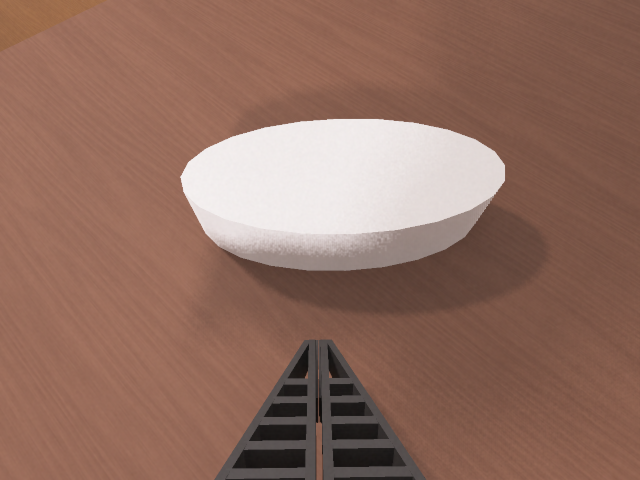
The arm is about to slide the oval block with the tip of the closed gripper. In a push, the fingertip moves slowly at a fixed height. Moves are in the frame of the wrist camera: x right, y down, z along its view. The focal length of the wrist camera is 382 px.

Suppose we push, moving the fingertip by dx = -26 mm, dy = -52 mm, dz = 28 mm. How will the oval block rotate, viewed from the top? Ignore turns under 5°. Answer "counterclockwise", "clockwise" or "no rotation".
clockwise

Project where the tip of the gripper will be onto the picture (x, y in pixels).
[256, 207]

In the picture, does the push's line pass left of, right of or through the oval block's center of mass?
Left of it

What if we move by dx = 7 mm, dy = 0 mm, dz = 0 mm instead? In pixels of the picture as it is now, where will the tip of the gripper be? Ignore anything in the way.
[337, 352]
